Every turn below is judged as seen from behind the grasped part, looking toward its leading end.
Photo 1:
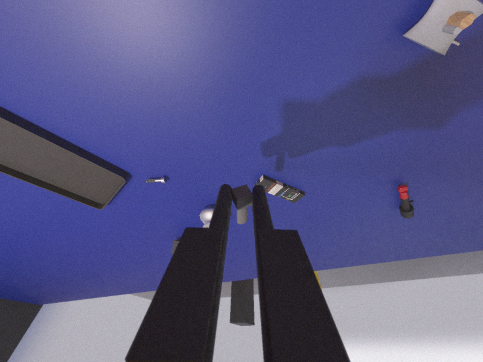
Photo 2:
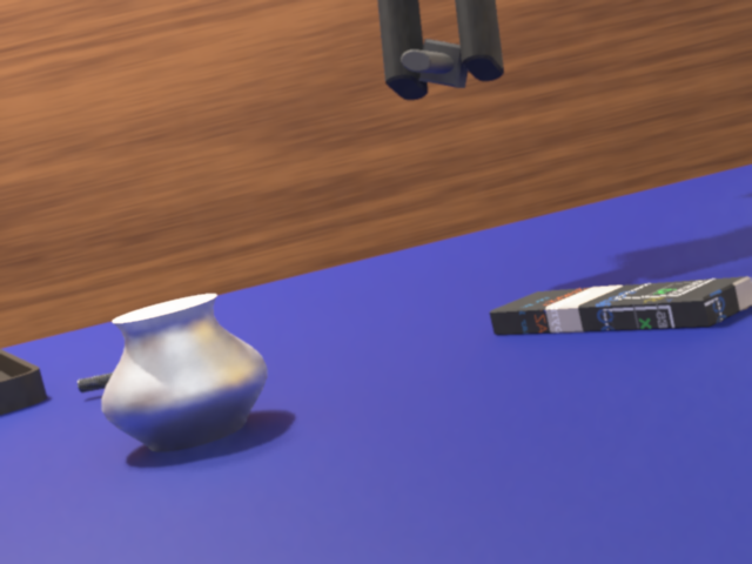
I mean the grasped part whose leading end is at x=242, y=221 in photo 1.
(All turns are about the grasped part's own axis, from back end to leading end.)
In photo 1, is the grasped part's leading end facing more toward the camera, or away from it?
Away
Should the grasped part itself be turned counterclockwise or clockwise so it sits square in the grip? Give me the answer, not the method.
Clockwise
